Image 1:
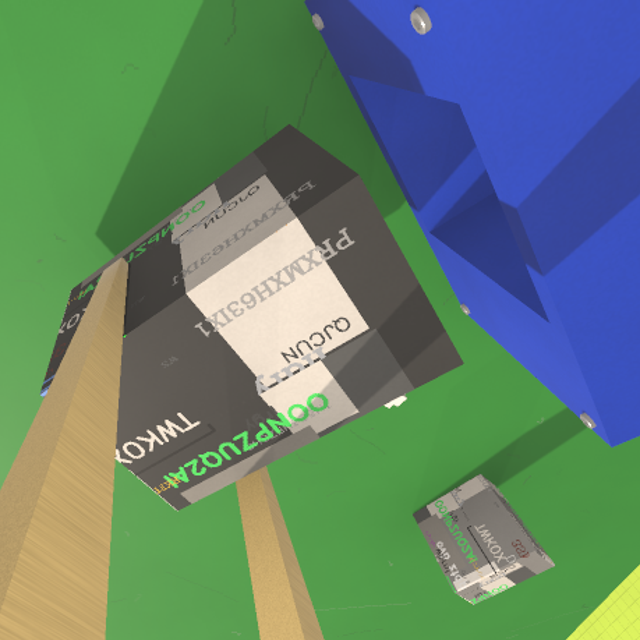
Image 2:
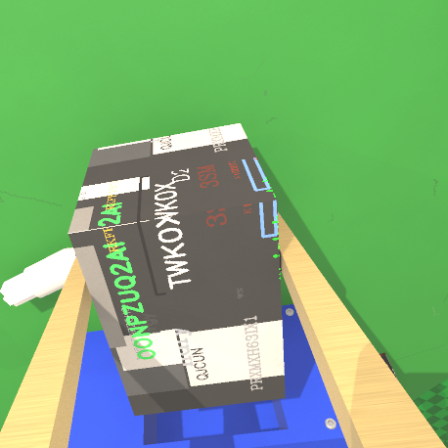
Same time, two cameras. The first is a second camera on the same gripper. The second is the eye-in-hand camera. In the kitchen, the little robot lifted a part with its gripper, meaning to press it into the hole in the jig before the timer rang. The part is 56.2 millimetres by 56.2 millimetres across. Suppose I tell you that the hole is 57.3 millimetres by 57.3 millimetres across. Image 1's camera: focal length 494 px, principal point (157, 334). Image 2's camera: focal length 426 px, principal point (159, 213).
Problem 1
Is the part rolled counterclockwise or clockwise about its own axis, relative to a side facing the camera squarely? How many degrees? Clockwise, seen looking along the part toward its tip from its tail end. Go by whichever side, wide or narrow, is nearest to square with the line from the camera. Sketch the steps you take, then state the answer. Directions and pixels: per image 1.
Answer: Across its tip, its midline runs from (317, 144) to (411, 306)
Square to the camera, that would run from (308, 144) to (430, 322)
So it's rolled about 30° clockwise
Answer: Clockwise, 30 degrees

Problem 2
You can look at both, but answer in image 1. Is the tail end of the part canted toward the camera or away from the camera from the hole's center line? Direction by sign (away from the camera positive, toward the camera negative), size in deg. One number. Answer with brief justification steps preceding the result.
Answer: If it were straight, the part would be seen about 84° from end-on
It's seen about 84° from end-on
Its tail end leans 84 - 84 = 0°
Answer: 0

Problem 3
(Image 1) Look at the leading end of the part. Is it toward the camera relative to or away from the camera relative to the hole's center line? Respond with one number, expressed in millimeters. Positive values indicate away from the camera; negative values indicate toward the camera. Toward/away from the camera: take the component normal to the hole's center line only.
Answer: 0.0

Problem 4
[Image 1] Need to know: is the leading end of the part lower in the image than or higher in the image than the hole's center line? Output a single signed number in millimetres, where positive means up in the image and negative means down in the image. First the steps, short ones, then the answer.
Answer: Tip at (368, 232), hole at (439, 187)
Gap along the axis ≈ 19.1 mm
Pushed straight in, it lands at (439, 187)
Its miss has a component of 0.2 px down in the image
Scale that way ≈ 4.02 px/mm
Offset = 0.2 / 4.02 = 0.0 mm
Answer: 0.0

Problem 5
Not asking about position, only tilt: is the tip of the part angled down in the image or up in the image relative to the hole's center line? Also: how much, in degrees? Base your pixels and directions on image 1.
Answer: 0 degrees

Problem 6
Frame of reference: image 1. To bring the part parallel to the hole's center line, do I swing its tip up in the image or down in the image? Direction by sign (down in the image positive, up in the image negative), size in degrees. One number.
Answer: 0
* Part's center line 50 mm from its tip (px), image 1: (211, 333)
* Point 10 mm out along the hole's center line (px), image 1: (401, 211)
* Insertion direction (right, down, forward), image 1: [0.79, -0.53, -0.32]
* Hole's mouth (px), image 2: (207, 374)
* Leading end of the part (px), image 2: (201, 346)
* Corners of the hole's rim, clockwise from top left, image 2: (145, 334), (258, 319), (288, 429), (143, 445)
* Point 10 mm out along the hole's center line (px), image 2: (204, 360)
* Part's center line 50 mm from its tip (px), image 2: (184, 255)
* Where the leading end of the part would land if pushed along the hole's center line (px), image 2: (207, 375)

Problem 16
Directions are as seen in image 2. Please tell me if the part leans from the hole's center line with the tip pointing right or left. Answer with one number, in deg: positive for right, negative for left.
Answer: 0
